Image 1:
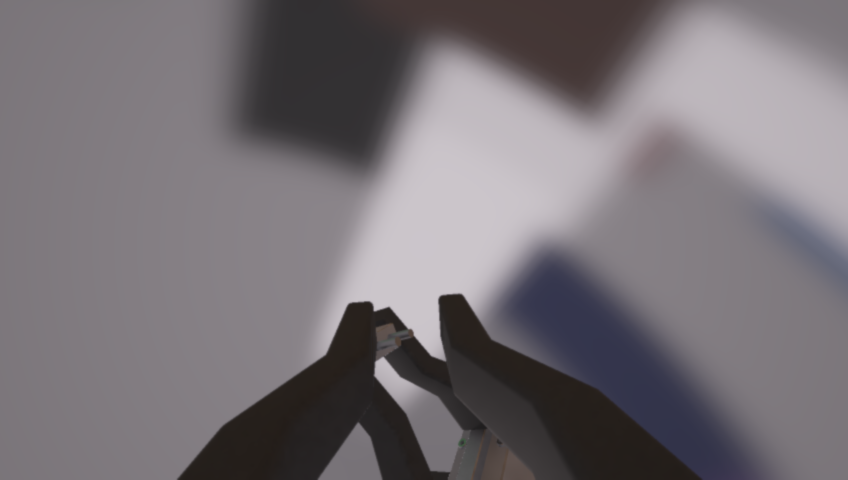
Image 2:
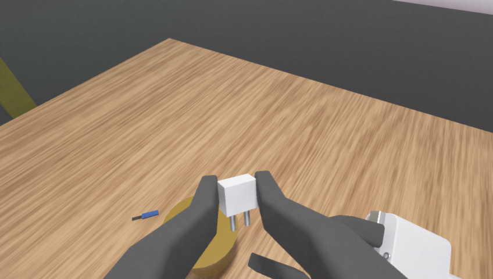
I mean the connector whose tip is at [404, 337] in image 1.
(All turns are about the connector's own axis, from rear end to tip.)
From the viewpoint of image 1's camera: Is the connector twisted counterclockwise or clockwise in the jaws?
Clockwise
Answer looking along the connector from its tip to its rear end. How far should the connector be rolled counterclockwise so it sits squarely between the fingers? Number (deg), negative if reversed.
24.0
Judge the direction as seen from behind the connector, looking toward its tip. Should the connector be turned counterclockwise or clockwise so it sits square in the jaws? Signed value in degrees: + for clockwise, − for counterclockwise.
24.0
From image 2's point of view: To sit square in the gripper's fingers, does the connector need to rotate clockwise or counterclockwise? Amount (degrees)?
Clockwise, 24.0°
